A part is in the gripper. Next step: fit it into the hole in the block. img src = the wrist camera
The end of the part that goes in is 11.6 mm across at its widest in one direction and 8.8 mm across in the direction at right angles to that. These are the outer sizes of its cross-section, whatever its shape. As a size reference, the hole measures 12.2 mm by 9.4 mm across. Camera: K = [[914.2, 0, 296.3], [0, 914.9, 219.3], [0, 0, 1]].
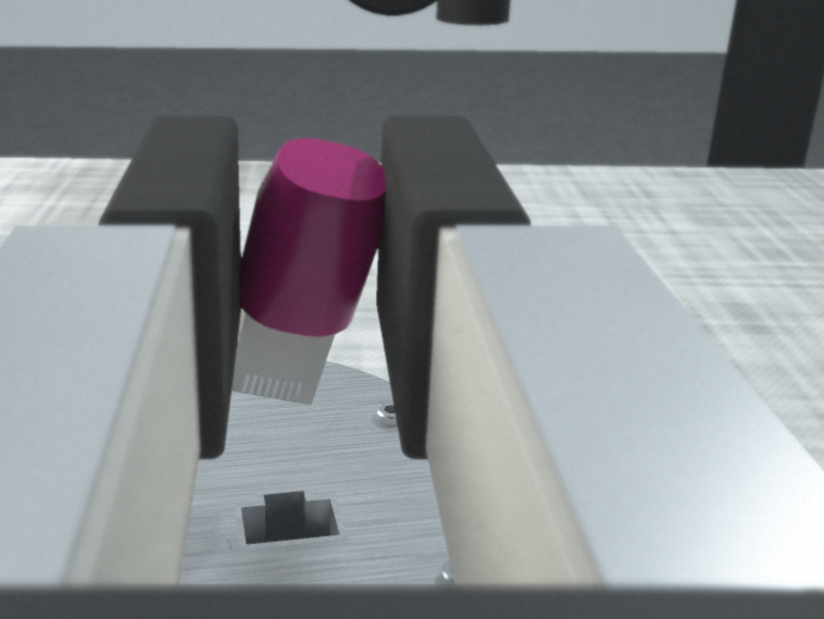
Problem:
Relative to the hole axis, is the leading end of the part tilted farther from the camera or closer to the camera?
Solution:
Farther

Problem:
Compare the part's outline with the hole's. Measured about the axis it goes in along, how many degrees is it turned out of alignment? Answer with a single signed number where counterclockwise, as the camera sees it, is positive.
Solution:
-8 degrees

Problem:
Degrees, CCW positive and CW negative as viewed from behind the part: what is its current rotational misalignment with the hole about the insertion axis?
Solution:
-8°

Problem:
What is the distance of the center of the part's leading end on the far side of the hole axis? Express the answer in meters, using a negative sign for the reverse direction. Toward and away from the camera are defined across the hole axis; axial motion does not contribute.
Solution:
0.0100
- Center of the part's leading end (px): [269, 381]
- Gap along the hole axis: 0.0153 m
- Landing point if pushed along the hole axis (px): [270, 473]
